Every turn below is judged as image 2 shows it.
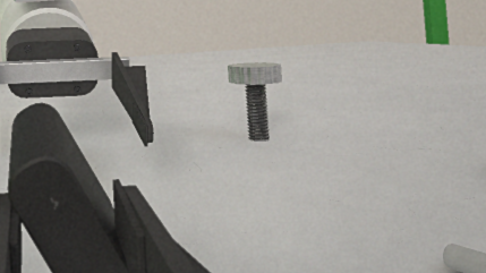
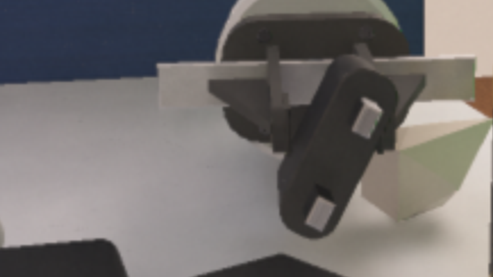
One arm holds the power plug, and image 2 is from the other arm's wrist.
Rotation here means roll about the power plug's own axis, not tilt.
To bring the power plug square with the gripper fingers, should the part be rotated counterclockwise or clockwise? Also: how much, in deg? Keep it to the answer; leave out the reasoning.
27 degrees counterclockwise
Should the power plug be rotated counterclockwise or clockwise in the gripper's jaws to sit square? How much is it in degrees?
27 degrees counterclockwise
